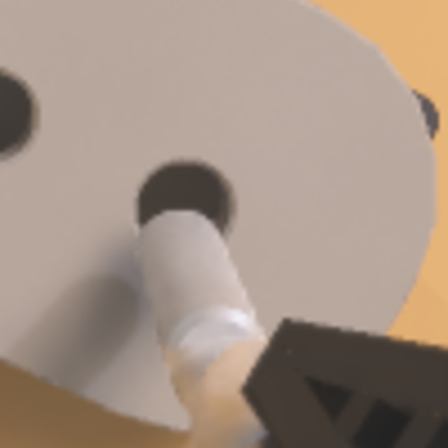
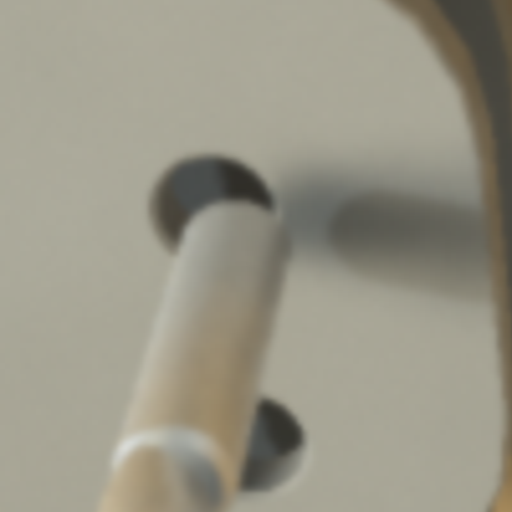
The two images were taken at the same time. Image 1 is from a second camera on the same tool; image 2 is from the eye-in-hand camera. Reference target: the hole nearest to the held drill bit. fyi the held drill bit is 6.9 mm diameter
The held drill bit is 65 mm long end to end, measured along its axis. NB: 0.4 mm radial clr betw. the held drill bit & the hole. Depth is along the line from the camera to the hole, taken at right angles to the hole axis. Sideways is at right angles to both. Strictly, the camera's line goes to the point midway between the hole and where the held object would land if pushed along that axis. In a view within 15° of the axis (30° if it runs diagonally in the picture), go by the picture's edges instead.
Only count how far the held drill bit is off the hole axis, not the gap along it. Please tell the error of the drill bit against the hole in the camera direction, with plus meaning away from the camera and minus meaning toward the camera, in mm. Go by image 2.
-1.2 mm
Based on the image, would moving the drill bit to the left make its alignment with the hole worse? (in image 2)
No
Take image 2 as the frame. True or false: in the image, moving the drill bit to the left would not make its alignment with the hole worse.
True
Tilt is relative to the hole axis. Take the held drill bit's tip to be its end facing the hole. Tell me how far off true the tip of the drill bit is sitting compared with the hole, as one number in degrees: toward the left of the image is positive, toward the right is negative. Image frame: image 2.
3°
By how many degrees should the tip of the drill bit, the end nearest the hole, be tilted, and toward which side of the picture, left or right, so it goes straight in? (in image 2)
3° to the right
